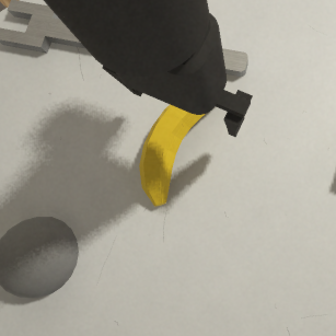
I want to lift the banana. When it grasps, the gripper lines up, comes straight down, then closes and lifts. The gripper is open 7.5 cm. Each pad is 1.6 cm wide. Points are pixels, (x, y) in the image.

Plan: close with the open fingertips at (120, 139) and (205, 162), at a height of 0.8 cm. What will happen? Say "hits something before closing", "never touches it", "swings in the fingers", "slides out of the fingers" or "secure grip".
secure grip
